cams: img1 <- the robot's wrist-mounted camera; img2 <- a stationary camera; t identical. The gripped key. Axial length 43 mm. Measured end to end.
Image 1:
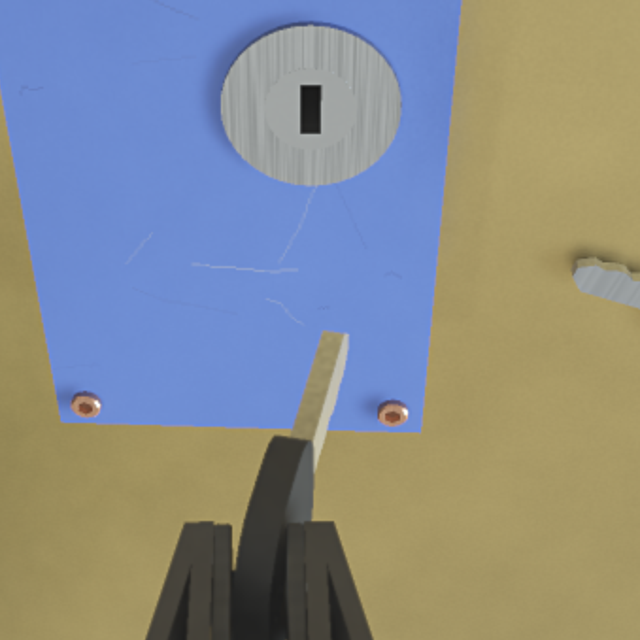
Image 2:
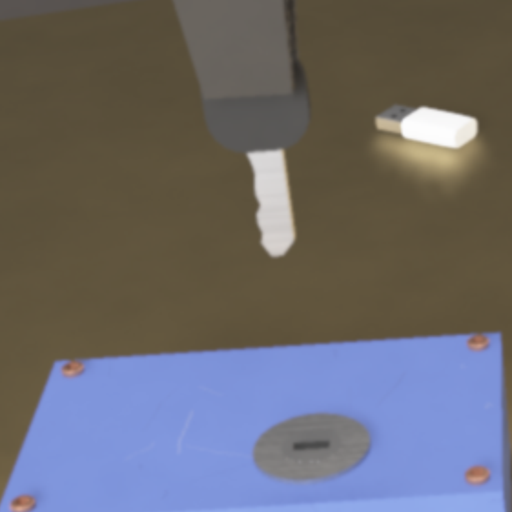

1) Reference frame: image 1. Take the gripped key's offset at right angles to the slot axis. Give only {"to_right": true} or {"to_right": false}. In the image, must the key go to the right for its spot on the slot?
{"to_right": false}

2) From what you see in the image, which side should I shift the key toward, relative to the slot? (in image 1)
The left

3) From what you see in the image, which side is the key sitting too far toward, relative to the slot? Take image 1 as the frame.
The right

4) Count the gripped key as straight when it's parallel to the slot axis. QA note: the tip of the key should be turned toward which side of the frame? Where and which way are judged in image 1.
Left
